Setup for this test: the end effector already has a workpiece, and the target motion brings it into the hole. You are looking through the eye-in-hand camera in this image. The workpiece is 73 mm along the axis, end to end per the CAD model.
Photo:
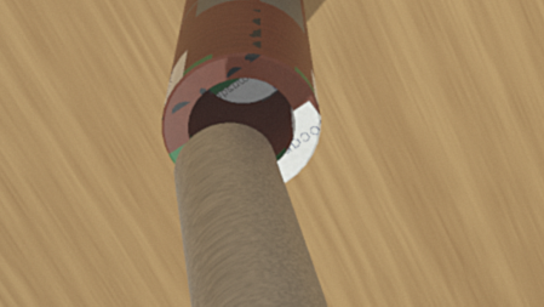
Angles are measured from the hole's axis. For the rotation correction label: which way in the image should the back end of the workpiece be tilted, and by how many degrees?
Left, 8°
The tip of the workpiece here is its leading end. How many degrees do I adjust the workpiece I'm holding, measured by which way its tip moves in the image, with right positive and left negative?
8°
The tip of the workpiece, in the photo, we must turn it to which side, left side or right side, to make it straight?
right
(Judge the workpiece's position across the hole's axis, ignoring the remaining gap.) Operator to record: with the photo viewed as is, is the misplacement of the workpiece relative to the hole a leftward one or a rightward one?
Leftward
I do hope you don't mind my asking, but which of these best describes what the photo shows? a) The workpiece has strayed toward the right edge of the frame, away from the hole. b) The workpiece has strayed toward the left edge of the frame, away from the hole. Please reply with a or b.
b
